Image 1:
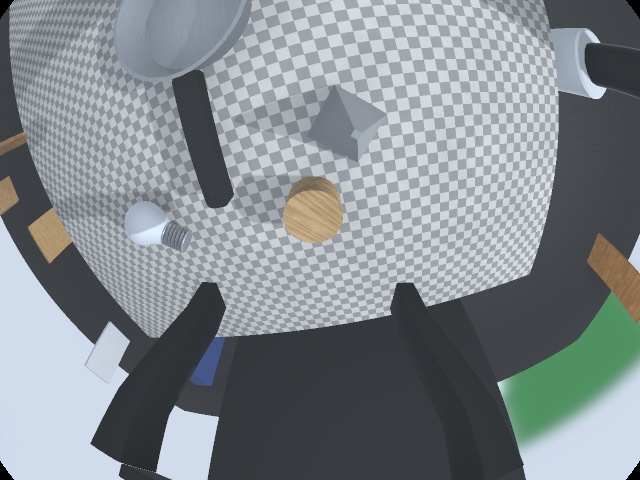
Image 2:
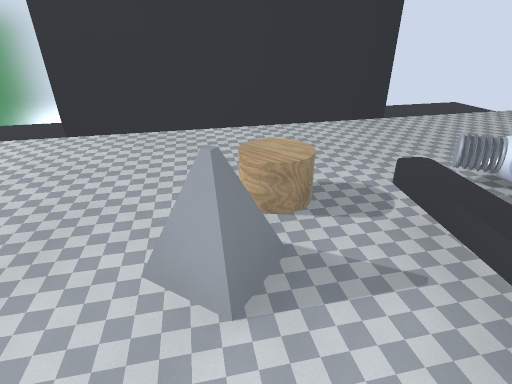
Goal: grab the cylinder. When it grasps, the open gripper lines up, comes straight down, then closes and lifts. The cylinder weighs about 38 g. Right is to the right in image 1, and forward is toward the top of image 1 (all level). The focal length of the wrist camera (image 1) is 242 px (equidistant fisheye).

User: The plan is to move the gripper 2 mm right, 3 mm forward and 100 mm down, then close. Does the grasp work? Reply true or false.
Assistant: true

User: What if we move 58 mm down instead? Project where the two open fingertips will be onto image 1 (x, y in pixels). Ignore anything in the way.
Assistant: (246, 238) and (374, 237)

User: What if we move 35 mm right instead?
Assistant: (283, 299) and (449, 293)

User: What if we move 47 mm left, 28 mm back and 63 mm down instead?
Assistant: (203, 261) and (310, 262)

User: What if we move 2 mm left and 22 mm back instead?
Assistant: (229, 319) and (382, 321)

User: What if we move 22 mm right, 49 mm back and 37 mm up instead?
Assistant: (264, 396) and (419, 391)

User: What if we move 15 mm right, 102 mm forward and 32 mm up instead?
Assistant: (155, 87) and (526, 97)

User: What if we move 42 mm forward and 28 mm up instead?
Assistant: (172, 272) and (433, 273)

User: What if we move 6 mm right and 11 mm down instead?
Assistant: (236, 282) and (398, 281)
